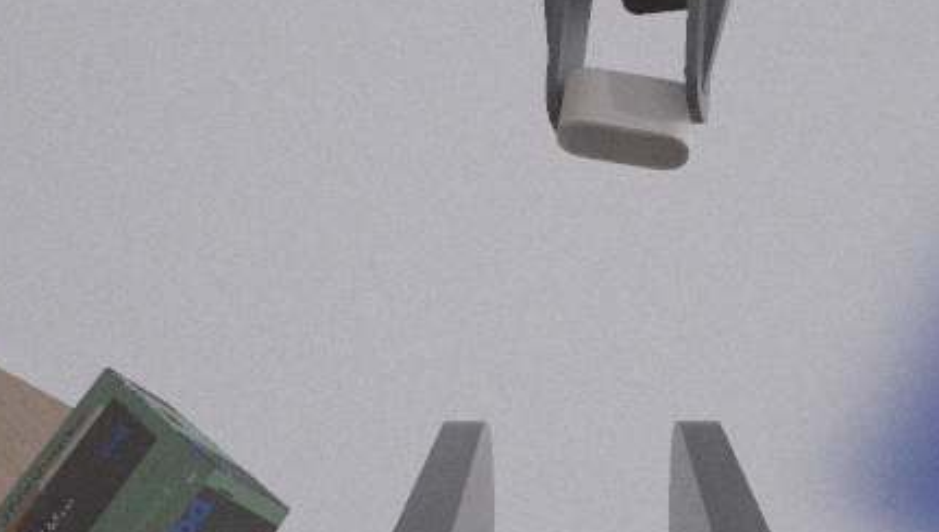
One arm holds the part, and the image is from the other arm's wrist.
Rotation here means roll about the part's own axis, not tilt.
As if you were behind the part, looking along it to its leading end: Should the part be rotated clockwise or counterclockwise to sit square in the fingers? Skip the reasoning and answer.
Clockwise

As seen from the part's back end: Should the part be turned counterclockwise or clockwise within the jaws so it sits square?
Clockwise

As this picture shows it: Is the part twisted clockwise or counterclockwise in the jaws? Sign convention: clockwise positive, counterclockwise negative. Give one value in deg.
20

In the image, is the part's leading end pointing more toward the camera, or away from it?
Toward
